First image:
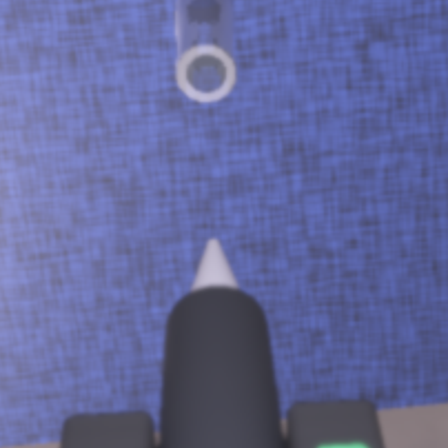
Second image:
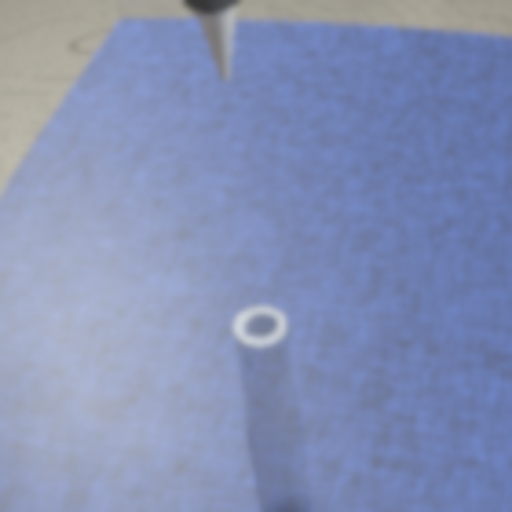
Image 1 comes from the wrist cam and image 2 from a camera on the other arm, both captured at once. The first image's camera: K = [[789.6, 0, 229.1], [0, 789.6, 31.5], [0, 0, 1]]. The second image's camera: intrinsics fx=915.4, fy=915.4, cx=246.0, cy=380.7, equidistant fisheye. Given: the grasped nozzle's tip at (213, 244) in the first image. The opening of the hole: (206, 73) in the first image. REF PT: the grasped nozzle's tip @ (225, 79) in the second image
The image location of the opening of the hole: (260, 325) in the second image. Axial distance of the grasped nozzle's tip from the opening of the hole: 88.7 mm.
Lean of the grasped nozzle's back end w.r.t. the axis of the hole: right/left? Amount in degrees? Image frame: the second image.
0°

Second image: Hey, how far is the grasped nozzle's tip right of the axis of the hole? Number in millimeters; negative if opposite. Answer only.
0.0

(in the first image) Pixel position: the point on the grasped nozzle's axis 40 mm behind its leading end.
(220, 426)

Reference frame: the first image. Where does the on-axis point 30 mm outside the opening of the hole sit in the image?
(207, 113)

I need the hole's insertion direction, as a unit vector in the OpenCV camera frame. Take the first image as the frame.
[-0.04, -0.26, 0.96]

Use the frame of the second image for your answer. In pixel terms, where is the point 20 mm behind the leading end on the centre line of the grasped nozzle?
(214, 7)

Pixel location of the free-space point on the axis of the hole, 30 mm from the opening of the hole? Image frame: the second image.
(250, 254)

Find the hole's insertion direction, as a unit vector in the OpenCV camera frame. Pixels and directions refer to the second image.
[0.11, 0.63, 0.77]

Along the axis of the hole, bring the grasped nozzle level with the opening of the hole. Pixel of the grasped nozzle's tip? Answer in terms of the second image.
(260, 325)

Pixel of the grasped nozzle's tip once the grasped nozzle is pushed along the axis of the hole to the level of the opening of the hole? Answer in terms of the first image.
(206, 73)
